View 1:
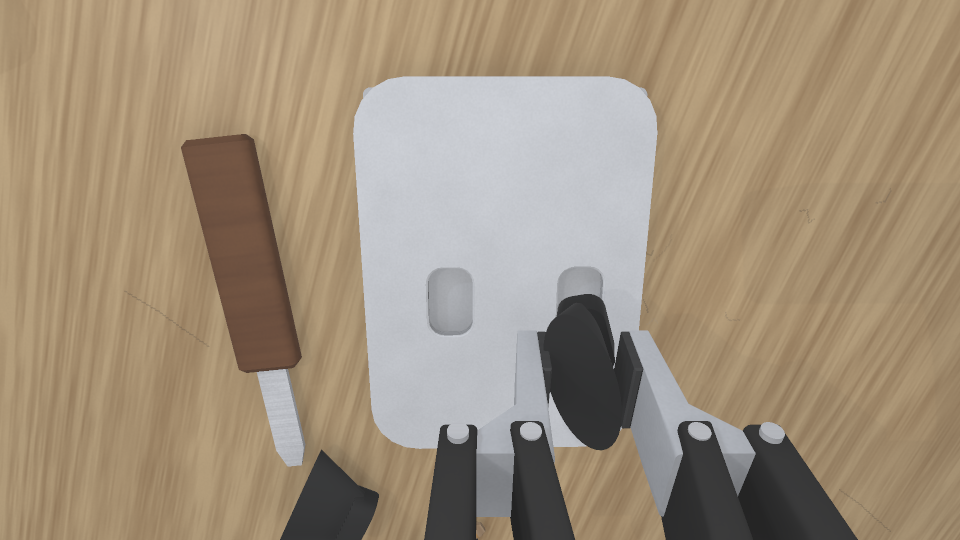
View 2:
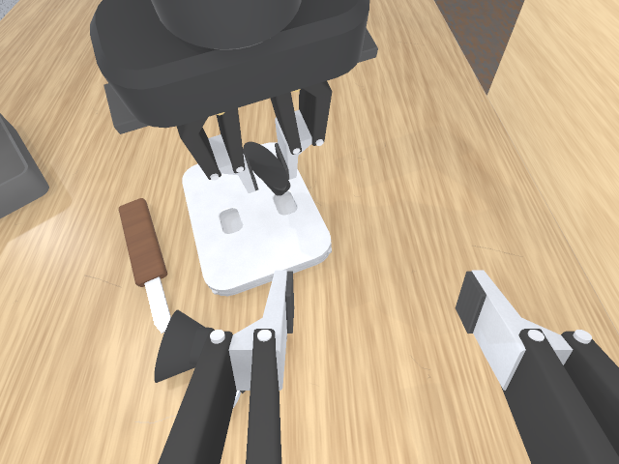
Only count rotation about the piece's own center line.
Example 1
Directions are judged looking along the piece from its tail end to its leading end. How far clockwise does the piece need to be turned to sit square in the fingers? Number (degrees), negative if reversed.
18
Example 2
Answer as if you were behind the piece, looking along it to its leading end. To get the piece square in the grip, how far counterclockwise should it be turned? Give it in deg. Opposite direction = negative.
-18
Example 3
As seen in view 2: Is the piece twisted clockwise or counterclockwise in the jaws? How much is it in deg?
Counterclockwise, 18°
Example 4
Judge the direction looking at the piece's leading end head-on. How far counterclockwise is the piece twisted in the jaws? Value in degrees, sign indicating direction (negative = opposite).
-18
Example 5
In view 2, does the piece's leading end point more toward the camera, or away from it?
Away
